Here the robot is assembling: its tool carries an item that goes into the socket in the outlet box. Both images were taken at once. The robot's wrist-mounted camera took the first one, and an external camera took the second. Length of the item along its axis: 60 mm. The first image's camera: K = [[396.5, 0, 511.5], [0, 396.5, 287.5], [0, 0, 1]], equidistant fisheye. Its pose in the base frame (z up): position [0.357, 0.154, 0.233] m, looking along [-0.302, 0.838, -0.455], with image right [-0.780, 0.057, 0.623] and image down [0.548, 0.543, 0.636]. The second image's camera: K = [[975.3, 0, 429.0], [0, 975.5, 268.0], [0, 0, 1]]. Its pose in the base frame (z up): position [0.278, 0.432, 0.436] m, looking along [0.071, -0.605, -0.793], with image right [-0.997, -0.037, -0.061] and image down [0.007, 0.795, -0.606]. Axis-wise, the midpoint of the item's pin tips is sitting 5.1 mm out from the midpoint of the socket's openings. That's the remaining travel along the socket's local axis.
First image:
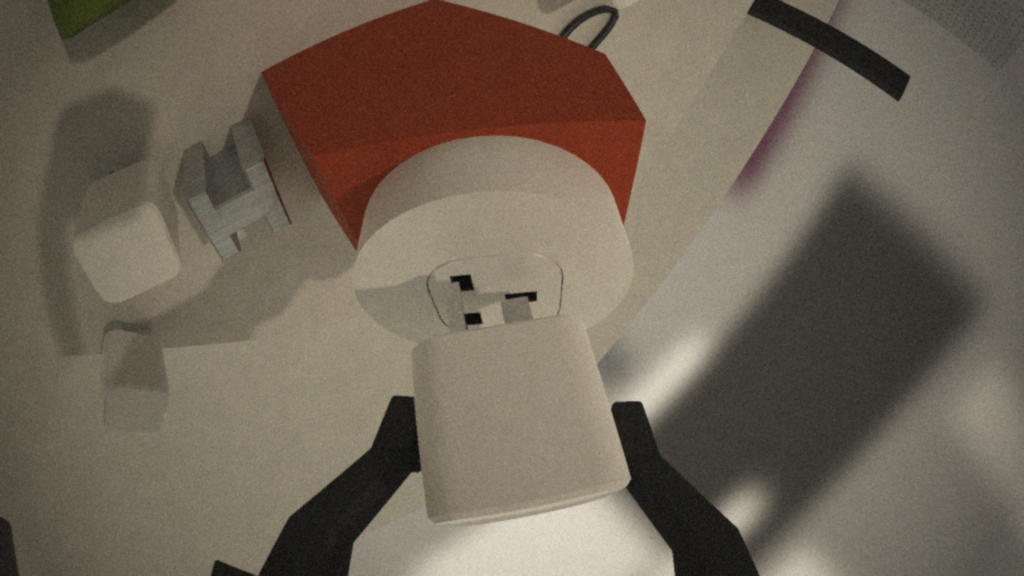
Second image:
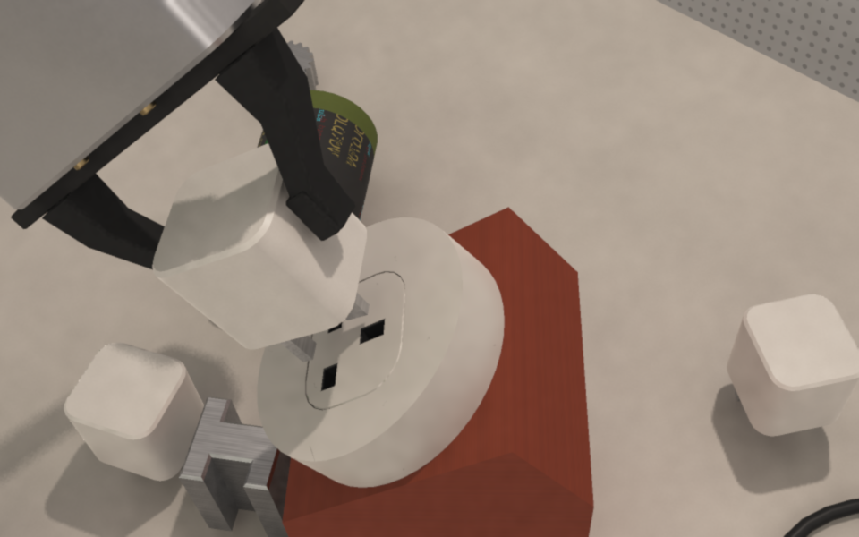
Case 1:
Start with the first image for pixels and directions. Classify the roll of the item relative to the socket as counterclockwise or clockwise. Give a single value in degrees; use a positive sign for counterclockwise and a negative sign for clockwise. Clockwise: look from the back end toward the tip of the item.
-3
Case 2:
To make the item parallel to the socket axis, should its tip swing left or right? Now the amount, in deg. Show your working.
Tip at (489, 305)
50 mm back along its center line: (522, 473)
If it were straight, that would be at (498, 477)
The difference has a component of 23.4 px right
At about 4.08 px/mm, that's 23.4 / 4.08 = 5.7 mm
Its back end leans asin(5.7 / 50) = 7° that way, so its tip points left
=> right, 7°
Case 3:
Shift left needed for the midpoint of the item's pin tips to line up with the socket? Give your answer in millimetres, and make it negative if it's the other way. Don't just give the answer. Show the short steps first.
Tip at (489, 305), socket at (497, 299)
Gap along the axis ≈ 5.1 mm
Pushed straight in, it lands at (488, 290)
Its miss has a component of 8.5 px left
Scale that way ≈ 3.22 px/mm
Offset = 8.5 / 3.22 = 2.6 mm
=> -2.6
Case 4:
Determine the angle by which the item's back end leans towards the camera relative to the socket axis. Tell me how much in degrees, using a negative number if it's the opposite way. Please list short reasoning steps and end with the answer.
If it were straight, the item would be seen about 59° from end-on
It's seen about 57° from end-on
Its back end leans 59 - 57 = 2° towards the camera, so its tip points away from the camera
=> 2
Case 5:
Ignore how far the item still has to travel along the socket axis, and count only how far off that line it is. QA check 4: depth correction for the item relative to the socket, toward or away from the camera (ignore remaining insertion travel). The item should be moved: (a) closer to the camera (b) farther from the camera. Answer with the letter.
b
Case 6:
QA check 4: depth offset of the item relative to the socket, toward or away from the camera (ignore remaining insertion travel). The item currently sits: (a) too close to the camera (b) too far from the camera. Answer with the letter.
a
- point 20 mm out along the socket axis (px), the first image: (501, 358)
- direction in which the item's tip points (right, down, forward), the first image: [-0.19, -0.80, 0.58]
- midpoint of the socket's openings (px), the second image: (354, 338)
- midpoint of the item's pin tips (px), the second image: (340, 318)
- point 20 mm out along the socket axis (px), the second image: (311, 309)
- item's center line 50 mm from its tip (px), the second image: (240, 227)
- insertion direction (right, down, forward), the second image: [0.62, 0.50, 0.61]
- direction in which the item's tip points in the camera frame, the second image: [0.52, 0.56, 0.64]
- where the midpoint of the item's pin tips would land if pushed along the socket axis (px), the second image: (350, 326)
